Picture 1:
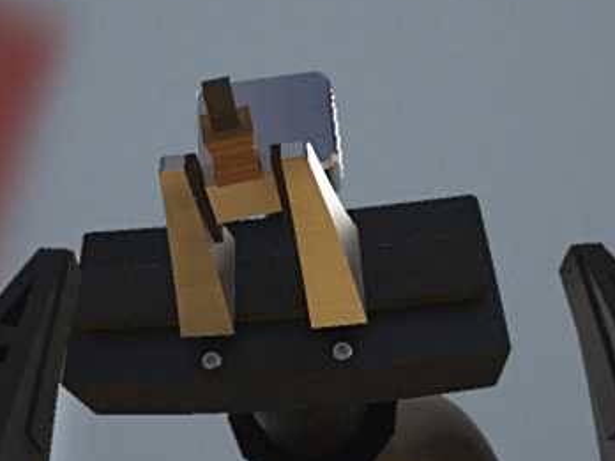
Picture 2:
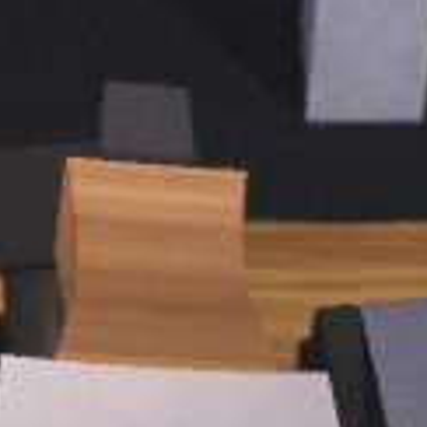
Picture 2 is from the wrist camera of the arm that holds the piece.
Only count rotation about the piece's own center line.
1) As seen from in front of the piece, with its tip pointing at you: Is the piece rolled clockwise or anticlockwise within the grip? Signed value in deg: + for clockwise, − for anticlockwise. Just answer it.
-8
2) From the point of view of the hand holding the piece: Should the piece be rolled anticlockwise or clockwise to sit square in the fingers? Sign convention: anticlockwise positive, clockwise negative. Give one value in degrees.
8
